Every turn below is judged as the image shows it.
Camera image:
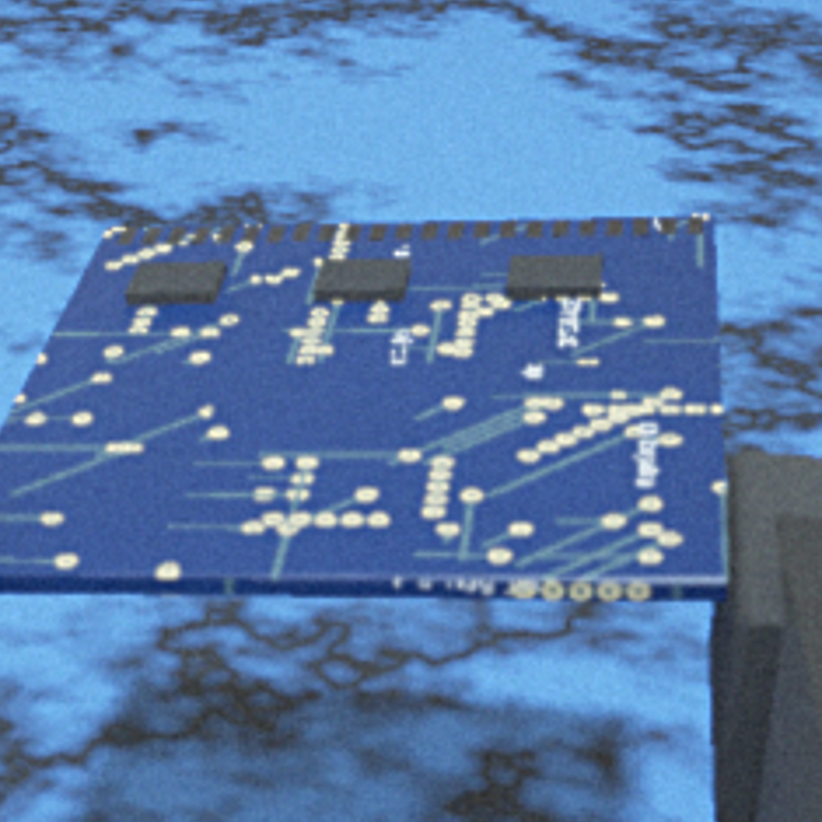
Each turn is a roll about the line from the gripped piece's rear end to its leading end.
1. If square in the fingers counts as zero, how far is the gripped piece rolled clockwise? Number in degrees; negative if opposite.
-5

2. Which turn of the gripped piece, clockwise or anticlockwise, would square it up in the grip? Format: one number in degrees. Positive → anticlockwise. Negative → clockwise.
-5
